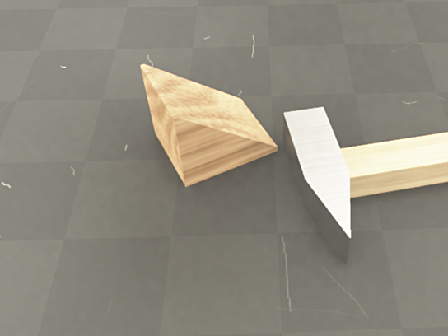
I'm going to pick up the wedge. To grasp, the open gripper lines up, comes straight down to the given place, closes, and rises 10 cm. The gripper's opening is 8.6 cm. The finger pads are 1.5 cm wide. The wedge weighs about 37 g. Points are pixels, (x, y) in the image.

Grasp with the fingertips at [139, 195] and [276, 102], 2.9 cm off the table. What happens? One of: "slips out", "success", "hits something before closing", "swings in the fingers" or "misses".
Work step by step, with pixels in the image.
Way in: clear.
The fingers overlap it by 1.0 cm from their tips.
They meet a corner or a slope.
That's too steep for friction to hold.
Answer: slips out
